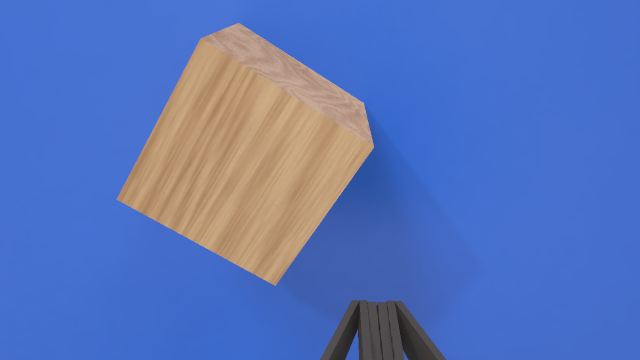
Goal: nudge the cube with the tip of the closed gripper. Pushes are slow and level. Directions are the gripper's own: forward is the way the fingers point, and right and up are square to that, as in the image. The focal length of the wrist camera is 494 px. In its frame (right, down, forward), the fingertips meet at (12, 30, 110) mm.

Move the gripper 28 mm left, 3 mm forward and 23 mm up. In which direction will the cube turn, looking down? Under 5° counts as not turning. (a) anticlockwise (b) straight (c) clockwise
c

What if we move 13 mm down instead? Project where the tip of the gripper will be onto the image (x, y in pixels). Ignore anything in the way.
(372, 357)

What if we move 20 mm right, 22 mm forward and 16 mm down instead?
(441, 302)

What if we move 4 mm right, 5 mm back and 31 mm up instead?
(409, 211)
